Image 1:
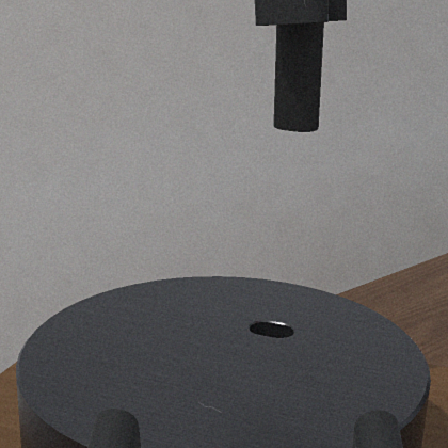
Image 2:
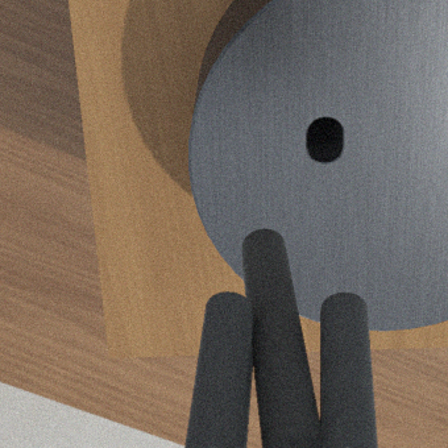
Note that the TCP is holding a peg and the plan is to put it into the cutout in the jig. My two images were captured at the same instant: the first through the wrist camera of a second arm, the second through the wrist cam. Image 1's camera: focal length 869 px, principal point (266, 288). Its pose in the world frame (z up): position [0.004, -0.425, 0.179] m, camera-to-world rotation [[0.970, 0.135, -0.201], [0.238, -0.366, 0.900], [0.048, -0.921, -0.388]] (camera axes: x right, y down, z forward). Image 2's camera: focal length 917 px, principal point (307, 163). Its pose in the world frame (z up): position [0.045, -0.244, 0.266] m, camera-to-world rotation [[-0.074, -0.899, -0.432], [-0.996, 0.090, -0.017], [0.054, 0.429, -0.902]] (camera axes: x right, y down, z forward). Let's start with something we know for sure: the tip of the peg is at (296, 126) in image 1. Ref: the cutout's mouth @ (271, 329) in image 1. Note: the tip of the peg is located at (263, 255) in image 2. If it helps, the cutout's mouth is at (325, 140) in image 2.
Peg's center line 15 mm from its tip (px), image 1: (298, 58)
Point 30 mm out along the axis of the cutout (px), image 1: (278, 201)
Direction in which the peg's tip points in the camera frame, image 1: [-0.03, 0.89, 0.45]
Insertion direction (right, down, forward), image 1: [-0.05, 0.92, 0.39]
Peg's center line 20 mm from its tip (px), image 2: (274, 327)
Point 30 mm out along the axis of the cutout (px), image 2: (337, 209)
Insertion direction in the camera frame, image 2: [-0.05, -0.43, 0.90]
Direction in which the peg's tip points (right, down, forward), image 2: [-0.12, -0.43, 0.90]
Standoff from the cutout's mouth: 43.4 mm
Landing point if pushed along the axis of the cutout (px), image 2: (261, 146)
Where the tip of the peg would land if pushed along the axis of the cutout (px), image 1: (285, 306)

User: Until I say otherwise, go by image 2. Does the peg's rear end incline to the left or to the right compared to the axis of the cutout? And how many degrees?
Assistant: Right, 4°

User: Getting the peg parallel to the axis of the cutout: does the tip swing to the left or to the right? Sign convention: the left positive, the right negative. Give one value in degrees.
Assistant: -4

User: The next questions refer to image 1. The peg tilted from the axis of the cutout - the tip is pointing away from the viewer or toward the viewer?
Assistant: Away
